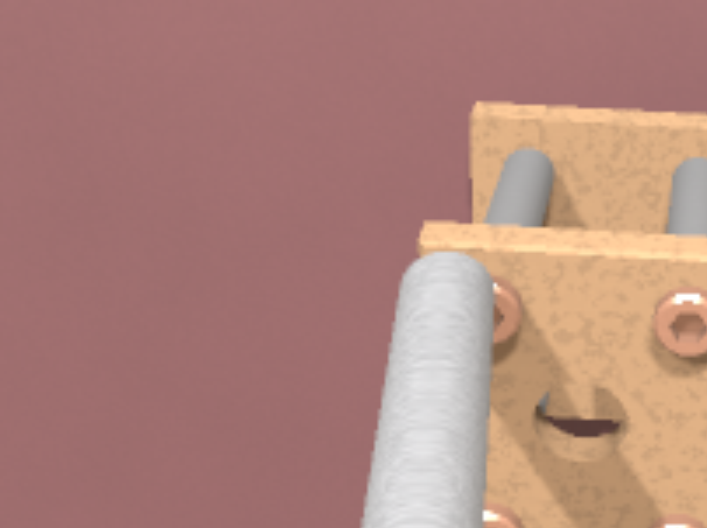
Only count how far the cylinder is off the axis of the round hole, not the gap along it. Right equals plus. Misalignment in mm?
-12.9 mm

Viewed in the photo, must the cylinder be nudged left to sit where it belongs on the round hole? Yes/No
No

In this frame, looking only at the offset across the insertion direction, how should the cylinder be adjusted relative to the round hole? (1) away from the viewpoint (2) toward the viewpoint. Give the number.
1

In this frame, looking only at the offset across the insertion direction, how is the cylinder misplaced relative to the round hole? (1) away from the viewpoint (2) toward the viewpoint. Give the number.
2

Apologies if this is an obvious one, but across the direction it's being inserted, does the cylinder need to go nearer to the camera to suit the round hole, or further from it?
further

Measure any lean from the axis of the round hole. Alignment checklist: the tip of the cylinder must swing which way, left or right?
right

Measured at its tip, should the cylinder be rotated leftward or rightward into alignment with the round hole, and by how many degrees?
Rightward, 7°
